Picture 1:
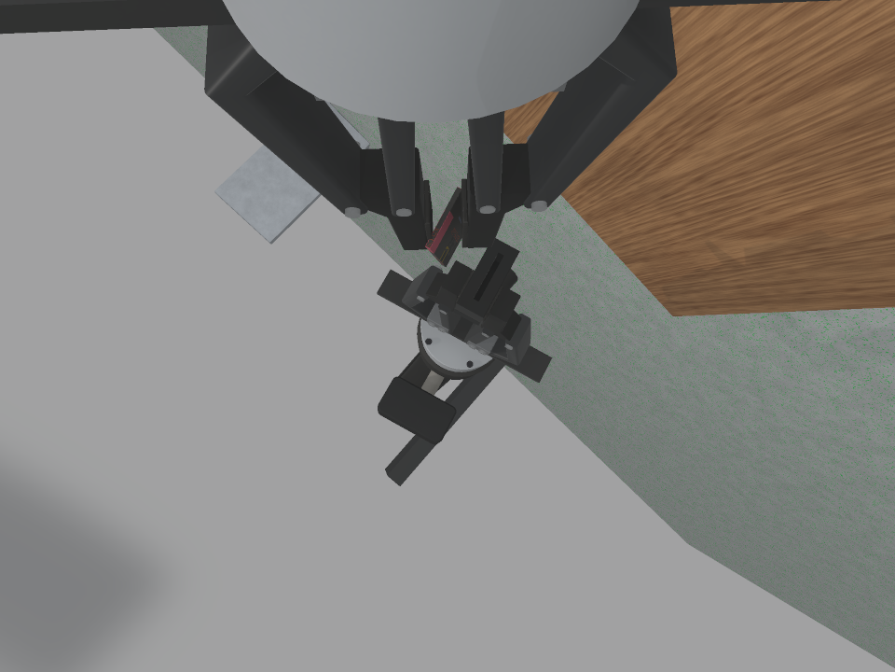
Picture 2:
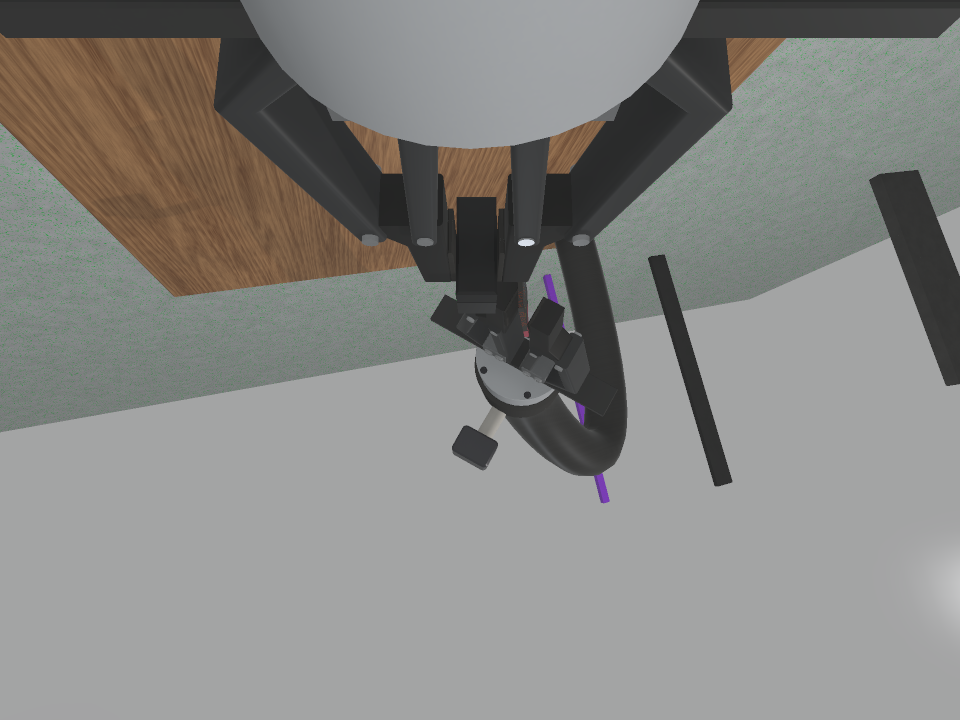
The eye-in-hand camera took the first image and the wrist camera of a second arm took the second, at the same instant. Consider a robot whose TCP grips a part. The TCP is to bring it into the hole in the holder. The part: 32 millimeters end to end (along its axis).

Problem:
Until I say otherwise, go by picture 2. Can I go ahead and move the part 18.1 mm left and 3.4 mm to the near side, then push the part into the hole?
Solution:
Not yet. Tilt the part's tail end 10° left and 8° to the far side, pivoting on its leading end. Then make that move, and slide it straight in.

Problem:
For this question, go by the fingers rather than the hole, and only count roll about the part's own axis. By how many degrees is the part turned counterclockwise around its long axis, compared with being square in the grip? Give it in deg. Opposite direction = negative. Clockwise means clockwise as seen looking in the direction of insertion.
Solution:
-31
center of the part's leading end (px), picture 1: x=457, y=241
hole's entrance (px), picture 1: x=488, y=276
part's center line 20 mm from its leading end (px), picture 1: x=449, y=227
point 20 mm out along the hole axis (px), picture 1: x=494, y=264
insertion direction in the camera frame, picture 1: [-0.04, 0.13, 0.99]
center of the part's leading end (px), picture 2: x=520, y=282
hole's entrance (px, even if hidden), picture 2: x=476, y=269
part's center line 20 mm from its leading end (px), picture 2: x=523, y=303
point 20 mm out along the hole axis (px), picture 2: x=477, y=285
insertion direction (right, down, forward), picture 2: [0.00, -0.19, -0.98]
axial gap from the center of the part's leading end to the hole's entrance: 20.0 mm
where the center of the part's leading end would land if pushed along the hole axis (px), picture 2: x=524, y=265
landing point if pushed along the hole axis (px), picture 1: x=455, y=255

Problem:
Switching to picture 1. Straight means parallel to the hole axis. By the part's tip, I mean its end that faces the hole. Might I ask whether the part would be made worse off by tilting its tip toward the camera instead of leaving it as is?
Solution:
No

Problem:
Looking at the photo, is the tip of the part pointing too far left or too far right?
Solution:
It's pointing too far right.

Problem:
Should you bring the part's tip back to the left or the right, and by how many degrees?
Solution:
The left, 11°
